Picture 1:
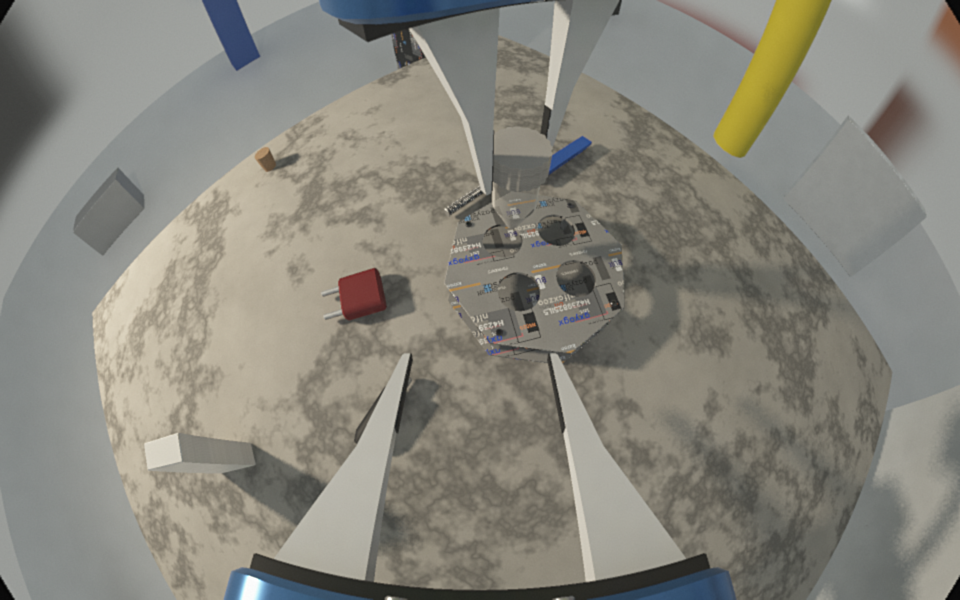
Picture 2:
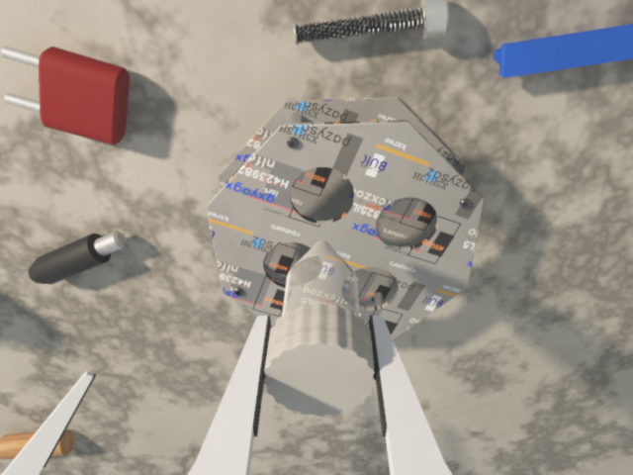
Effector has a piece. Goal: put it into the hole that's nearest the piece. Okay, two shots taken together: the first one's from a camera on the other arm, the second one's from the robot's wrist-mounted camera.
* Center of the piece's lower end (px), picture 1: (512, 224)
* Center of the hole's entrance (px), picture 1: (502, 240)
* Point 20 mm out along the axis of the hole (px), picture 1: (503, 222)
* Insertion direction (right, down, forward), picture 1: [0.01, 0.40, 0.91]
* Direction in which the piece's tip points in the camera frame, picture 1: [0.02, 0.39, 0.92]
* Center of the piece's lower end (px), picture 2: (322, 247)
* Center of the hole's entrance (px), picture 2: (322, 196)
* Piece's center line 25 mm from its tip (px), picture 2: (321, 291)
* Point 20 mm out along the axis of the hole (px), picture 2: (322, 222)
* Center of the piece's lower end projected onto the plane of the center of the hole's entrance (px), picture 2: (322, 212)
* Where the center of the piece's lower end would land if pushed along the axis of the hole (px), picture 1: (509, 247)
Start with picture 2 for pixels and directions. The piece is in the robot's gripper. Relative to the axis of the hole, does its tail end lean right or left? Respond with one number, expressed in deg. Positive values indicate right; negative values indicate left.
-1
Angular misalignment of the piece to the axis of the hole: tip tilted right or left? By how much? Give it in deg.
Right, 1°
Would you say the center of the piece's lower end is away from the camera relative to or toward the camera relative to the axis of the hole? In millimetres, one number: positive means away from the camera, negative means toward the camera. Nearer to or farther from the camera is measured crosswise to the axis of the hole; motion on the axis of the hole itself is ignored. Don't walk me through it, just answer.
+7
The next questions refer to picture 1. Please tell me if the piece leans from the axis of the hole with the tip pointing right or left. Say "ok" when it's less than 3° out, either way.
ok
